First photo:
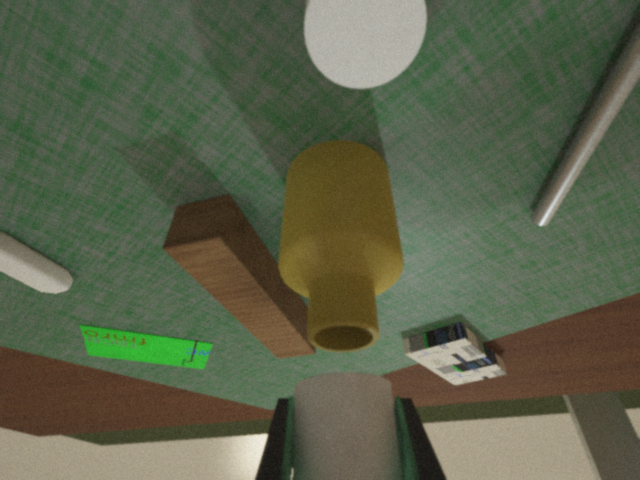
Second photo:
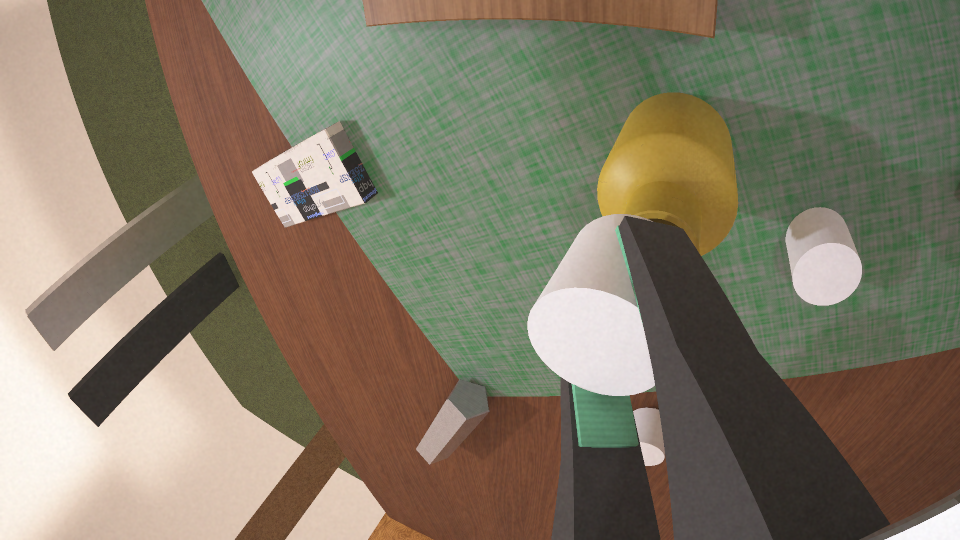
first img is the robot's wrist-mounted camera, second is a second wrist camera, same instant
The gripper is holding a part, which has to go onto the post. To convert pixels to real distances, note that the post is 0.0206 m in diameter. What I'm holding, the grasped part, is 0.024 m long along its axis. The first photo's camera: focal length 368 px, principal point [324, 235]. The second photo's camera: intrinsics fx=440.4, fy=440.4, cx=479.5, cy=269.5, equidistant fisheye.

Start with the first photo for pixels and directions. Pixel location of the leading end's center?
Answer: [342, 386]

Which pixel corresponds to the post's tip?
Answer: [343, 338]

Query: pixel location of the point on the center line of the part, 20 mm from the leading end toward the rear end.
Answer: [346, 472]

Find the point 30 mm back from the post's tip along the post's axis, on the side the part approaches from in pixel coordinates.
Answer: [347, 460]

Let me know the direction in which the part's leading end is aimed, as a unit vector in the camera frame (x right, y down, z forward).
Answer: [-0.02, -0.80, 0.60]

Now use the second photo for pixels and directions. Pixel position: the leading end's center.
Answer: [629, 267]

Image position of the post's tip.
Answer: [656, 249]

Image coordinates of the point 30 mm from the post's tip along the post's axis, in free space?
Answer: [633, 341]

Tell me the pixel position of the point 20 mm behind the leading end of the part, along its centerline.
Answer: [602, 331]

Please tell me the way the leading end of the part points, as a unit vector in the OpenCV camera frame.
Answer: [0.48, -0.58, 0.65]

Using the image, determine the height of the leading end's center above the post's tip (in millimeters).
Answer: 11.5 mm

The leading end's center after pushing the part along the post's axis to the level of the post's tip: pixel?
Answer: [638, 238]

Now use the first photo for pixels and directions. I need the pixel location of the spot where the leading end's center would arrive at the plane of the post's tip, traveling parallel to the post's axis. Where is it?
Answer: [341, 346]

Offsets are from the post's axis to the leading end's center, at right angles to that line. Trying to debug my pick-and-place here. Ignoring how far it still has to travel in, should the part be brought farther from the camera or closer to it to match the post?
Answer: Closer

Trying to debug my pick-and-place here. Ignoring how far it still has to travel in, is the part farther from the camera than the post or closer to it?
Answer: Farther

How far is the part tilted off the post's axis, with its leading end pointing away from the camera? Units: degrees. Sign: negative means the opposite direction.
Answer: -3

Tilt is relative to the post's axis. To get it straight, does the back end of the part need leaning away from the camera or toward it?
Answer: Toward the camera

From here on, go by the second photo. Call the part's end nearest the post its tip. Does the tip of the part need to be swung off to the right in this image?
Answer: No.

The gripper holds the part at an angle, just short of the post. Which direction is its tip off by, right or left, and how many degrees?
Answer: Right, 3 degrees
